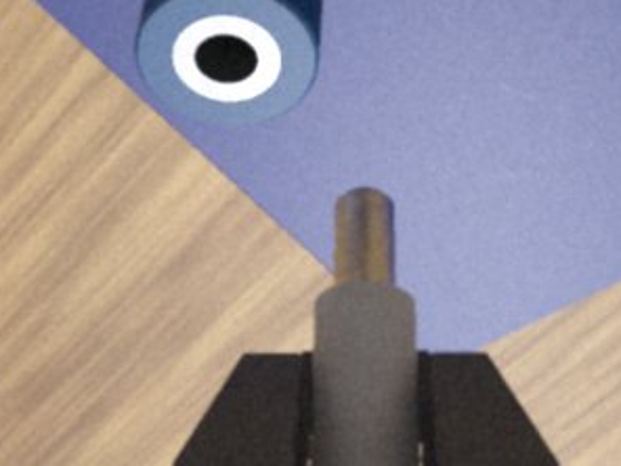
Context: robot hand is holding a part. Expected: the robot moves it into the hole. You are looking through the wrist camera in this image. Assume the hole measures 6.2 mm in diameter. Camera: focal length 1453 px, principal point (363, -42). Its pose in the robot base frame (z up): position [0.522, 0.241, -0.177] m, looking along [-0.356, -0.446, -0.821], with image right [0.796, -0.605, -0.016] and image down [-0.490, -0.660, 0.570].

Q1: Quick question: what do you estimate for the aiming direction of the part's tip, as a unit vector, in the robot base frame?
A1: [0.13, 0.20, -0.97]
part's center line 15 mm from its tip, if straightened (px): (361, 324)
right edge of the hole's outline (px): (259, 61)
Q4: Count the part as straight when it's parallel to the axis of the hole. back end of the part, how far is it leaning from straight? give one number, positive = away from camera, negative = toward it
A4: +13°
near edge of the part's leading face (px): (366, 186)
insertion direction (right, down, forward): [0.02, -0.57, 0.82]
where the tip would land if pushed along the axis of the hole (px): (365, 138)
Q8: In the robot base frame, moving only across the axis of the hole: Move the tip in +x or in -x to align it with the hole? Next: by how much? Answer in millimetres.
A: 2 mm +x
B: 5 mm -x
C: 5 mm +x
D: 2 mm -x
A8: B
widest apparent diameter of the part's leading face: 42 px
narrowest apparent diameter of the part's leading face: 23 px
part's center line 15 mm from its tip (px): (365, 348)
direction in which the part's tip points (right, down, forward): [0.00, -0.74, 0.67]
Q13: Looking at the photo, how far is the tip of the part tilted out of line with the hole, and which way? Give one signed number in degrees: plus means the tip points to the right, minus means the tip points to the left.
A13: -2°
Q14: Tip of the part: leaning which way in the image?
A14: Left
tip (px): (364, 198)
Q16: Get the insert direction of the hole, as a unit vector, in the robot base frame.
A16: [0.00, 0.00, -1.00]
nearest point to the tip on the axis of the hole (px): (217, 117)
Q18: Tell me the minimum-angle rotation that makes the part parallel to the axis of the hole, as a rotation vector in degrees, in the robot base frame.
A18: [-11, 7, 0]
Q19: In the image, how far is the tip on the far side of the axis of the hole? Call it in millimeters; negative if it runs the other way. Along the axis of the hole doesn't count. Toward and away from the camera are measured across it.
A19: +8
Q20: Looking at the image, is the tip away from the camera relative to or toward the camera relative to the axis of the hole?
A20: away
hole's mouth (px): (226, 58)
